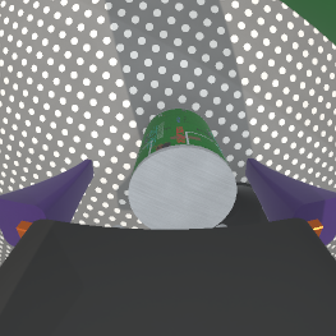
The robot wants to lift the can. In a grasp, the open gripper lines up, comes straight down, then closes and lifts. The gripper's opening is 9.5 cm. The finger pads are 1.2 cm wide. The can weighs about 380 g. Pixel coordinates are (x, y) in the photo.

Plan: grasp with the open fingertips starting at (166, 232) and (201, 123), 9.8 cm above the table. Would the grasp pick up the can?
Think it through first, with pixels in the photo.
Way in: clear.
The fingers overlap it by 1.2 cm from their tips.
Width at the pads: 7.3 cm
Once gripped, the pads press on it head-on.
Weight: about 380 g
Center of mass: (179, 162), 0.1 cm horizontally from the middle of where it's gripped
The pads can hold that.
Answer: Yes.
